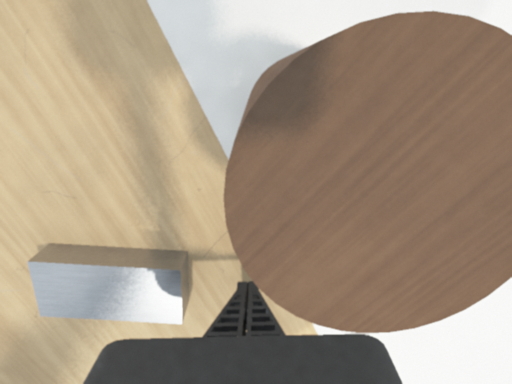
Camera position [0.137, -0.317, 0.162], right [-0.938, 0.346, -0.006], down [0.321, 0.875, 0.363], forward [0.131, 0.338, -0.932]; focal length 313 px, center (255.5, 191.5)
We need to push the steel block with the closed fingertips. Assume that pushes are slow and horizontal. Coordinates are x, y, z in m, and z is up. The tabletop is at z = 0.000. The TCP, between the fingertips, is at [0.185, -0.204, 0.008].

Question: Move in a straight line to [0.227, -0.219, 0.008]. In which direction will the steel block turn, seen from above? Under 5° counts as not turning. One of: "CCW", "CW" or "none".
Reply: none

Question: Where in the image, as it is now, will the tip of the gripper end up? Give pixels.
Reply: [173, 289]
